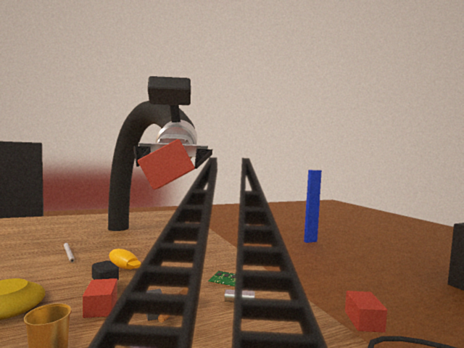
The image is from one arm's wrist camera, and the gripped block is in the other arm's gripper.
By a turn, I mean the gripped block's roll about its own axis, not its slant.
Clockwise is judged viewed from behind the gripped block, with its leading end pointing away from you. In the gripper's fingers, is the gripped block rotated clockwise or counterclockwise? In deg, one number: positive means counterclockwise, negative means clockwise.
-31
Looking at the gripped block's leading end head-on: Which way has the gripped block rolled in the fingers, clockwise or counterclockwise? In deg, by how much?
Counterclockwise, 31 degrees
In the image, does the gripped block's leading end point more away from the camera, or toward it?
Toward
